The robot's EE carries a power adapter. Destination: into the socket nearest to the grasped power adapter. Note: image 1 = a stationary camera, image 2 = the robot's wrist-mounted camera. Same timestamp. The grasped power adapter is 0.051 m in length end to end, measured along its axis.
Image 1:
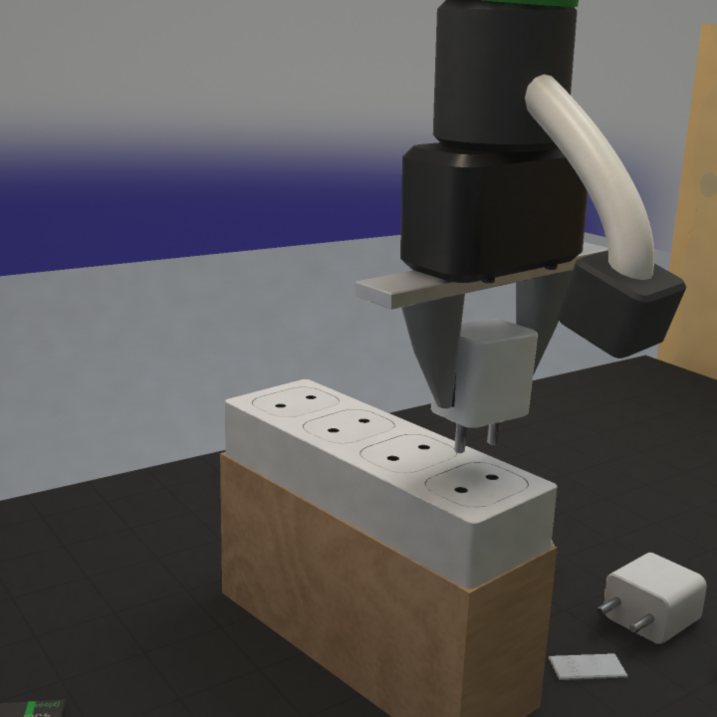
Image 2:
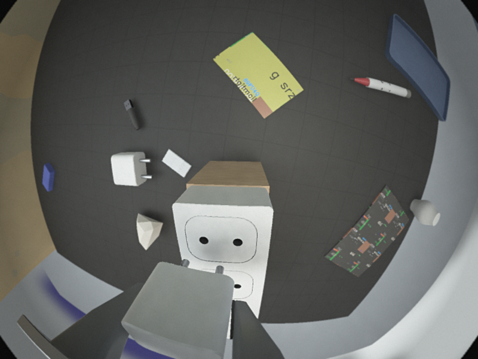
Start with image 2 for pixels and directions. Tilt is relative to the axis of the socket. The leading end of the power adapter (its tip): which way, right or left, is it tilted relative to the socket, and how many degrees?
Right, 2.3°

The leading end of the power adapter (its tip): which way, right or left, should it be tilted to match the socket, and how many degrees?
Left, 2.3°

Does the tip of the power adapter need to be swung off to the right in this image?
No.

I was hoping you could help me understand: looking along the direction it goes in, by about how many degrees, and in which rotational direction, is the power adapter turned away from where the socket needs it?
4.5° clockwise

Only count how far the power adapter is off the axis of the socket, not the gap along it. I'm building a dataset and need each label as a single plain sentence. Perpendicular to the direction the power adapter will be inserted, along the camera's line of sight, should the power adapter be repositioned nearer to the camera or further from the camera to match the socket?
It should be repositioned nearer to the camera.

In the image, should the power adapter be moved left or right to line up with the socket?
Right
